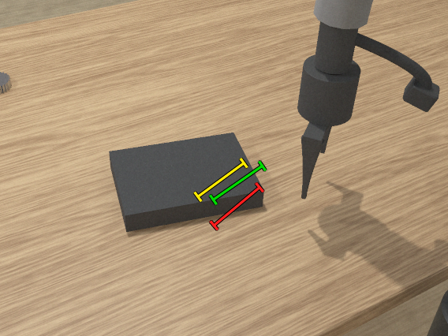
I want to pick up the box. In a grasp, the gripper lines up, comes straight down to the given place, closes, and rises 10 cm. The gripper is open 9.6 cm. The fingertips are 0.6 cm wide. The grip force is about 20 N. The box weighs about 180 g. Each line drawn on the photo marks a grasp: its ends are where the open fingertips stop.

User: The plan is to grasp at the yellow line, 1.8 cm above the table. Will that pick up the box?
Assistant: No
